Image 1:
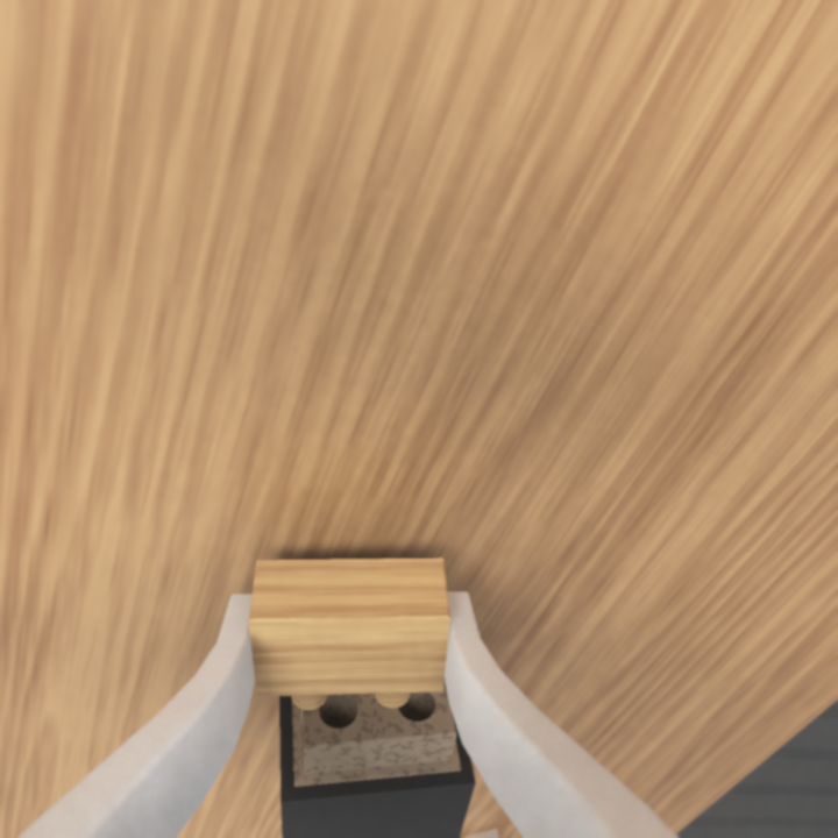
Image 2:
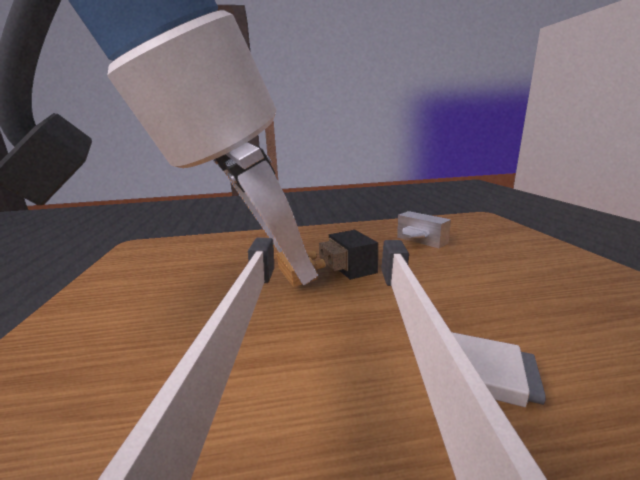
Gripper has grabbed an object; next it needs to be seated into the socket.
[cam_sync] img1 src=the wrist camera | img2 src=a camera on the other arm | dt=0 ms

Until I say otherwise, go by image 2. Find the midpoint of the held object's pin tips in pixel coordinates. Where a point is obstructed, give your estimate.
(319, 258)
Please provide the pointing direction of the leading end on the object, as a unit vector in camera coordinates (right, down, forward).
[0.90, -0.26, 0.36]
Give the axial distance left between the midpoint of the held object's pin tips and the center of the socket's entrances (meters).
0.0090
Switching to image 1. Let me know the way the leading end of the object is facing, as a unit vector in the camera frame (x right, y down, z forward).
[-0.05, 0.81, 0.59]
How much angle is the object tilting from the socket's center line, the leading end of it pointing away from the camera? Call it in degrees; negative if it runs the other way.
-4.3
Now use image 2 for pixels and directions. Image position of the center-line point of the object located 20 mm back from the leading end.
(298, 265)
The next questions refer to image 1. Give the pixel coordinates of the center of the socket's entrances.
(377, 707)
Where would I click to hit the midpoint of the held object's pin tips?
(351, 695)
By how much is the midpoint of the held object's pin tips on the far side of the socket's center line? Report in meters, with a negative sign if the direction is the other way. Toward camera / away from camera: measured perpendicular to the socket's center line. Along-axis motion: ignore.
-0.0030
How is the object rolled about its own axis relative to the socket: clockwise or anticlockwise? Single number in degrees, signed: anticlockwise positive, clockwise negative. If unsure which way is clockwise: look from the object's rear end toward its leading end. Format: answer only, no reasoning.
-5.0
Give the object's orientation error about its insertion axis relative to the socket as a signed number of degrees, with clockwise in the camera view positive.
5.0°
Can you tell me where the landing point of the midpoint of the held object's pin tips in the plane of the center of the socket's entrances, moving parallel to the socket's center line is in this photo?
(349, 717)
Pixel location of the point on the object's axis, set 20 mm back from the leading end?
(350, 632)
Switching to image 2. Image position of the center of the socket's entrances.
(326, 256)
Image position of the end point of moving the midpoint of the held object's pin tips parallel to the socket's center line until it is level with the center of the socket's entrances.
(328, 256)
